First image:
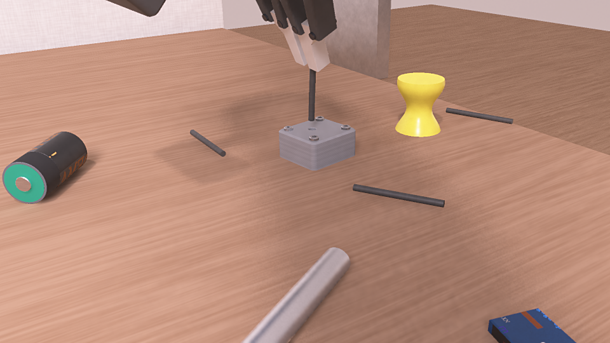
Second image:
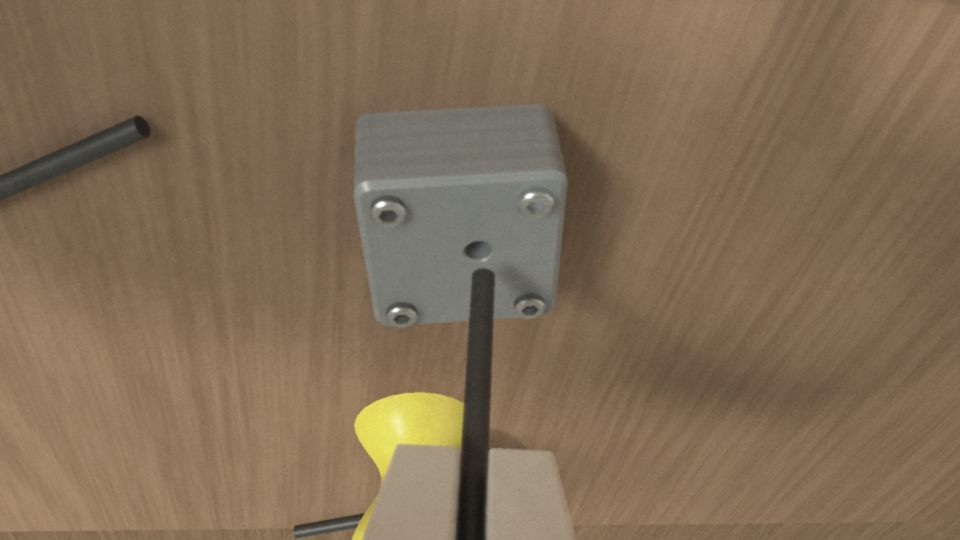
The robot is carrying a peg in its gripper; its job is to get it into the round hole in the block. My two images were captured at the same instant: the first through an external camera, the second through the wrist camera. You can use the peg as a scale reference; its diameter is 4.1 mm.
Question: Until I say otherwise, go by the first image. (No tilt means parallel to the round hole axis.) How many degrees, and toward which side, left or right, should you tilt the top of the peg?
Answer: 2 degrees, left
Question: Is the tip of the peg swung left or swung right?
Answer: It's swung left.
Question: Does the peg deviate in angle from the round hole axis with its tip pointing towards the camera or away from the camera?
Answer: away
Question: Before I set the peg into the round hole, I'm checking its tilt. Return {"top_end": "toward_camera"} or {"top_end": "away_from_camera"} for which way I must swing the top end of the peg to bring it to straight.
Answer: {"top_end": "away_from_camera"}
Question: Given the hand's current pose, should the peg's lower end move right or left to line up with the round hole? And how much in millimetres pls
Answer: right, 1 mm
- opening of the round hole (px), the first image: x=312, y=128
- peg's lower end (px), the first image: x=311, y=119
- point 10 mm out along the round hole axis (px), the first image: x=312, y=114
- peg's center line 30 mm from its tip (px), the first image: x=312, y=76
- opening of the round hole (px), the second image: x=478, y=251
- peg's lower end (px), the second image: x=483, y=276
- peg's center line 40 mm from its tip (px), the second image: x=473, y=481
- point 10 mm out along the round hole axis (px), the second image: x=483, y=294
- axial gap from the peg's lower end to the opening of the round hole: 6 mm
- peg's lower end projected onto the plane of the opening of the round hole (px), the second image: x=480, y=250
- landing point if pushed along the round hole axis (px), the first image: x=311, y=128
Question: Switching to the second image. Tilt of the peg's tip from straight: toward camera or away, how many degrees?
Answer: Away, 3°
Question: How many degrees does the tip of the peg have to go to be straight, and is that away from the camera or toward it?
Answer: 3°, toward the camera
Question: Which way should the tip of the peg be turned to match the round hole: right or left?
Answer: Left
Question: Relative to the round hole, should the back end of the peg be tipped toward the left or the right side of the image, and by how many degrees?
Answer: Toward the right side, 7 degrees
